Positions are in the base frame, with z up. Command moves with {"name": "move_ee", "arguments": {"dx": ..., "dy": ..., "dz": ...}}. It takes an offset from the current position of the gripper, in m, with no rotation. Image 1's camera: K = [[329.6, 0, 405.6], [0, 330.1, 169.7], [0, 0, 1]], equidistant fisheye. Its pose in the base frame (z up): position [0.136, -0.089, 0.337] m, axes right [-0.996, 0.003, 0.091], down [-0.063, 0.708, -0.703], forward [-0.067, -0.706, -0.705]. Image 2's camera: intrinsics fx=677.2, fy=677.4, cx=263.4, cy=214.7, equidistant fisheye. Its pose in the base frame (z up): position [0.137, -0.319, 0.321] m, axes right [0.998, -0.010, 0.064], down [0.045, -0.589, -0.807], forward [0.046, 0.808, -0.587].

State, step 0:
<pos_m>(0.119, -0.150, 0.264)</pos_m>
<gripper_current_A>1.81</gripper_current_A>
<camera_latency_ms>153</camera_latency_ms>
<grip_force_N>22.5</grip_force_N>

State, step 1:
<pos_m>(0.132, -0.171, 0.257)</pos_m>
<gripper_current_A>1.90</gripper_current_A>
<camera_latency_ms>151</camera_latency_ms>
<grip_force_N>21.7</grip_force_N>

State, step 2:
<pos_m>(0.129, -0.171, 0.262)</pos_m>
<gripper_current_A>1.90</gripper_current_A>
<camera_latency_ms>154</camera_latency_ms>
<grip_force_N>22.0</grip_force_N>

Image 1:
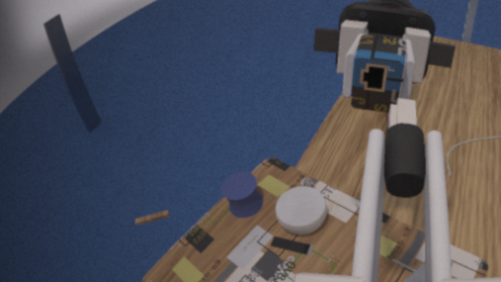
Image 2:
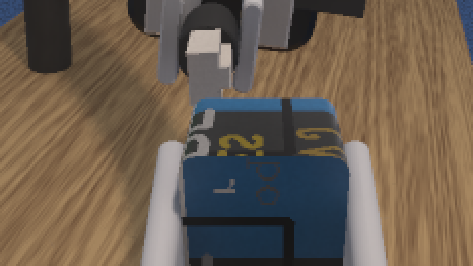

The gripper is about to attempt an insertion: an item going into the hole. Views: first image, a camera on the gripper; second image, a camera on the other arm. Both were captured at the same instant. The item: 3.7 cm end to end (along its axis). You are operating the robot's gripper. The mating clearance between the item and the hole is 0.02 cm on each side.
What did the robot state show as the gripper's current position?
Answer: (0.129, -0.171, 0.262)

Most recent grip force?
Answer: 22.0 N

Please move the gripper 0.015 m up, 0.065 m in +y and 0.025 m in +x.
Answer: {"name": "move_ee", "arguments": {"dx": 0.025, "dy": 0.065, "dz": 0.015}}

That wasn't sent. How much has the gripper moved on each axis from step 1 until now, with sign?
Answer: (-0.003, 0.000, 0.005)
